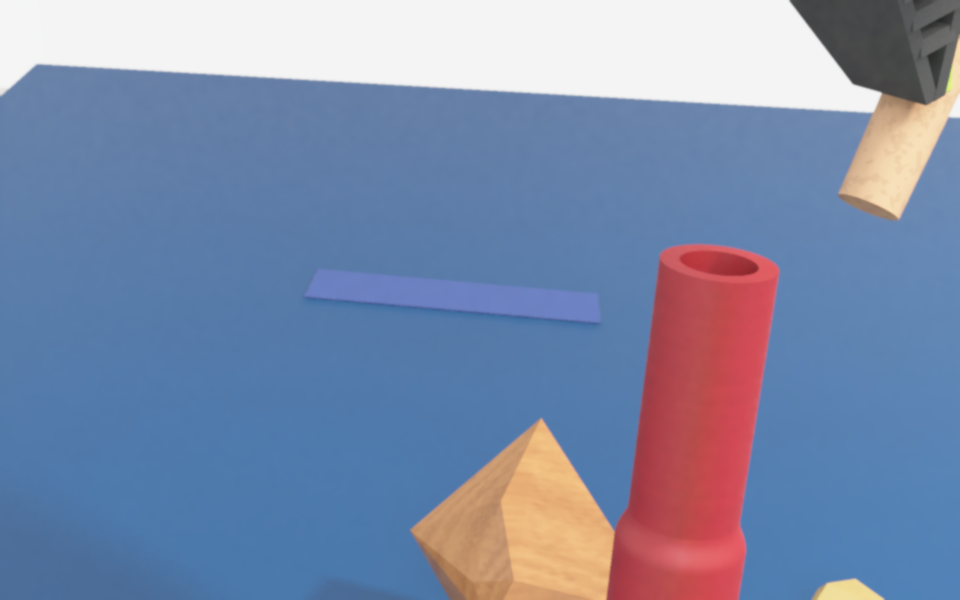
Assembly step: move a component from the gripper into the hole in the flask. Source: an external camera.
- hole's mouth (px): (719, 263)

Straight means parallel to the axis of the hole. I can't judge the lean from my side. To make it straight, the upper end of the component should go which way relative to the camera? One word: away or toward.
toward

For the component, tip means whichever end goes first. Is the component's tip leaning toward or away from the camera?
It's leaning toward the camera.
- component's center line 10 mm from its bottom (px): (893, 151)
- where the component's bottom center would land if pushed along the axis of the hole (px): (863, 230)
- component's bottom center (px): (868, 207)

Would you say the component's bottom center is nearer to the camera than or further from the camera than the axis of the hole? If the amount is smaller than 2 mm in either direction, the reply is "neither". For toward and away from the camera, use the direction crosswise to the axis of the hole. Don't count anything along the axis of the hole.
further
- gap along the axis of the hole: 0.4 cm

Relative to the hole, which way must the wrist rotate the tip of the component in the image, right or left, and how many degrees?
Right, 15 degrees

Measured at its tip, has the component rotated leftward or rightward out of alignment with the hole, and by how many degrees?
Leftward, 15°
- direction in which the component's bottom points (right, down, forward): [-0.42, 0.91, -0.01]
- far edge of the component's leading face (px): (862, 210)
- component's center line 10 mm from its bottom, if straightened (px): (878, 147)
